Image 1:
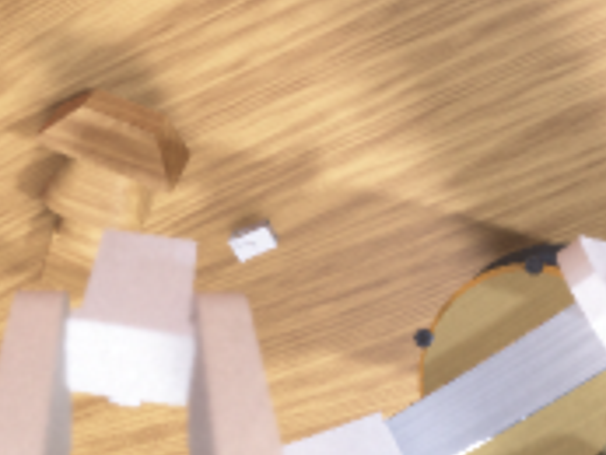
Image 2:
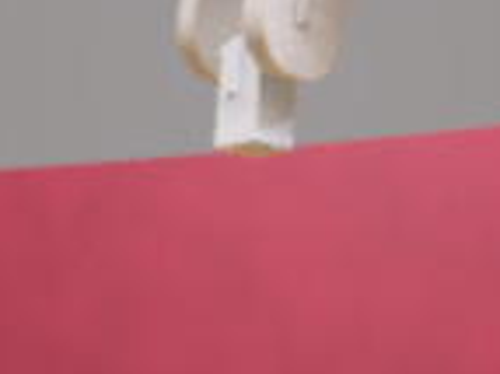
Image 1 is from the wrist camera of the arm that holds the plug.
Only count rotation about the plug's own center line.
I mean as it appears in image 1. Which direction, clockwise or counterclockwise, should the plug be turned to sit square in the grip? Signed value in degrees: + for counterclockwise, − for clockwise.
+4.4
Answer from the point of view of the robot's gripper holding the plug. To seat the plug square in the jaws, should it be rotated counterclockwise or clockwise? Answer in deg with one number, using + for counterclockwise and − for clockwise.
+4.4
